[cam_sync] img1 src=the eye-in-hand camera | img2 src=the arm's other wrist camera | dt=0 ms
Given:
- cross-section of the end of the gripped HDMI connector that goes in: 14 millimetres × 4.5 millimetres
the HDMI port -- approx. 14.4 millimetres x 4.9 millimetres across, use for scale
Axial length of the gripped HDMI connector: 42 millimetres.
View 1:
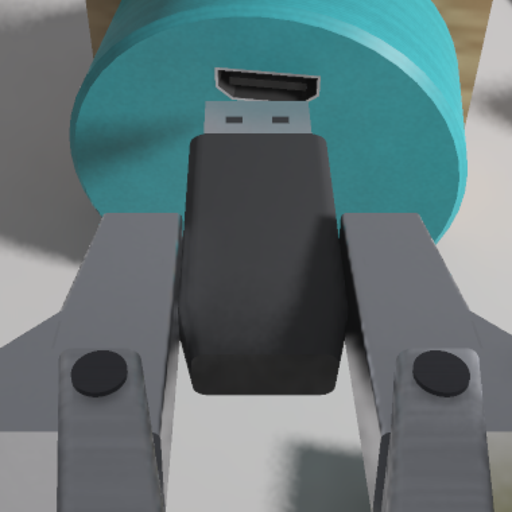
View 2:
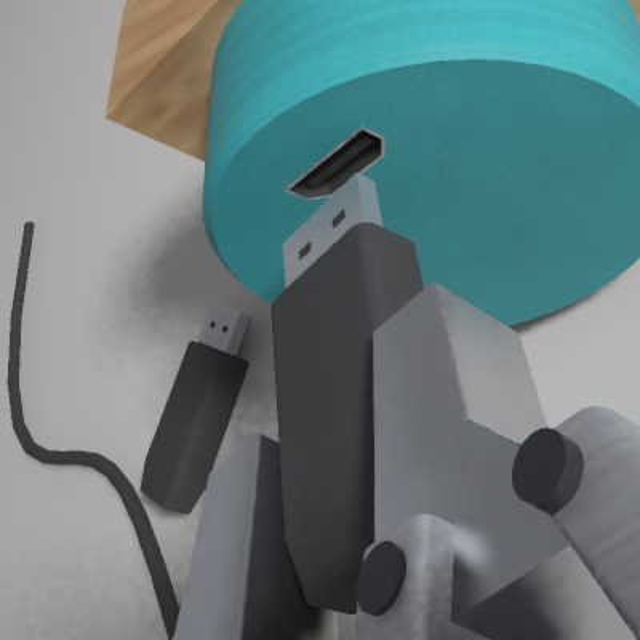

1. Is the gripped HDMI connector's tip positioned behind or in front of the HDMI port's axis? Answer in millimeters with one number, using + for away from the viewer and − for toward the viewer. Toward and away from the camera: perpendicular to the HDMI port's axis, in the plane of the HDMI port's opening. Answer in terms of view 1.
-1
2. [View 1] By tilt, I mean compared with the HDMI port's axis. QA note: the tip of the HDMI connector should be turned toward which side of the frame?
Right
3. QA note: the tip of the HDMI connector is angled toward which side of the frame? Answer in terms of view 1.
Left
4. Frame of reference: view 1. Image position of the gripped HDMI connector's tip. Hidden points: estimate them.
(256, 113)
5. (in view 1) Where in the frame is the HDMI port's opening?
(267, 87)
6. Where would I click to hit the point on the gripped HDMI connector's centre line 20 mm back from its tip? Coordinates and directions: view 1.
(259, 217)
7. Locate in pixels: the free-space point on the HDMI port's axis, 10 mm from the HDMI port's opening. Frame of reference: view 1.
(258, 132)
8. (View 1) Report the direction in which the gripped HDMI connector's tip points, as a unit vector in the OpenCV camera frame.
[0.00, -0.60, 0.80]
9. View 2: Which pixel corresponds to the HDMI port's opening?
(339, 167)
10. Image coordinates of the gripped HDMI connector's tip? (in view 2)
(333, 214)
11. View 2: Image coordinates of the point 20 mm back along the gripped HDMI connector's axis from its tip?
(352, 358)
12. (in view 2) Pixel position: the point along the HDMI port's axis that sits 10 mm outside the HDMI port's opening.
(343, 236)
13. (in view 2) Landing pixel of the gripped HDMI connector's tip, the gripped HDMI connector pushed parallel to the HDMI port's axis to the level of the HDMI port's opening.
(331, 168)
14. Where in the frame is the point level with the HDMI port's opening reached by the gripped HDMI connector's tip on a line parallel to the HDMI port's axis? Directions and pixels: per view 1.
(262, 82)
